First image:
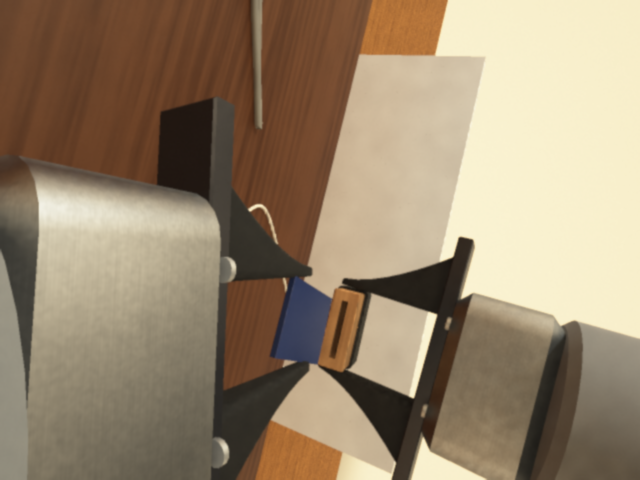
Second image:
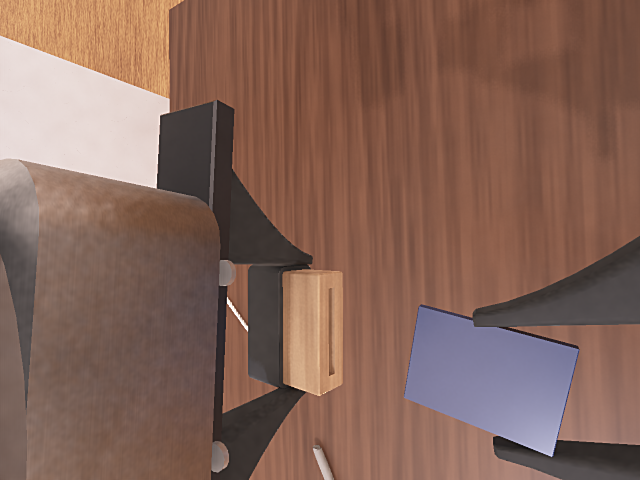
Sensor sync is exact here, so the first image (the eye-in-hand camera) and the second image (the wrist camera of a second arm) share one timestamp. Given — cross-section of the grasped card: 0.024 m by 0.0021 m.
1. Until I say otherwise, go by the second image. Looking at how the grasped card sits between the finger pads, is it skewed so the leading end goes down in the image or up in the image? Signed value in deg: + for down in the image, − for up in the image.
-17
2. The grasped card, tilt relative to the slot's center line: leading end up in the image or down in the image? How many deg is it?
7° up
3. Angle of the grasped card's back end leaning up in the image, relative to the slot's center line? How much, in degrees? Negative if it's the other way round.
-7
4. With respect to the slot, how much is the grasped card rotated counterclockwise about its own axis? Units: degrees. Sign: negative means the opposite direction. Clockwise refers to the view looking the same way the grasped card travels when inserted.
5
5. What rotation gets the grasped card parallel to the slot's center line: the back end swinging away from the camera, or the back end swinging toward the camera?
Toward
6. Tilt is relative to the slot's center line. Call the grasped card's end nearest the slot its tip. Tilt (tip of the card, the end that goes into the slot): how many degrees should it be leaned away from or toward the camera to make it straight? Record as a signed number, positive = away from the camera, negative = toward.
13°
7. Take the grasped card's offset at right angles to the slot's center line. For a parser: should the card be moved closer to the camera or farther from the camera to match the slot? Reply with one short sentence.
It should be moved closer to the camera.
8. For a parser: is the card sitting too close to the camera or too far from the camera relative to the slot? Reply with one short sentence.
It is too far from the camera.
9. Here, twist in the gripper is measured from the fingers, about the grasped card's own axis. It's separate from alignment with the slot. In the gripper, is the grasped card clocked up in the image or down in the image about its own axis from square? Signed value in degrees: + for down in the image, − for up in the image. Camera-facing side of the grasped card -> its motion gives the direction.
-5
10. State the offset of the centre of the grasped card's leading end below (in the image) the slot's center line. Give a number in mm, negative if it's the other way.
1.1
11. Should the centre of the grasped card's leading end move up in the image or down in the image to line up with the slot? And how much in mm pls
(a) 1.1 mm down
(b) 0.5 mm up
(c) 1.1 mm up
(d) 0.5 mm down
c
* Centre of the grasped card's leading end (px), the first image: [322, 330]
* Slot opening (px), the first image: [338, 329]
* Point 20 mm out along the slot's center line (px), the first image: [327, 334]
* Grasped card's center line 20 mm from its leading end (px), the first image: [300, 321]
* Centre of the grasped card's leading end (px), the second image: [411, 351]
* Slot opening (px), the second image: [331, 331]
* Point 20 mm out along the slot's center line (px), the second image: [395, 343]
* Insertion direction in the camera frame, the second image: [-0.77, 0.01, 0.64]
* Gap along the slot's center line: 23.8 mm
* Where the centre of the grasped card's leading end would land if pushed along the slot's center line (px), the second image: [334, 335]
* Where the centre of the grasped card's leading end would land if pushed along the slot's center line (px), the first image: [336, 324]
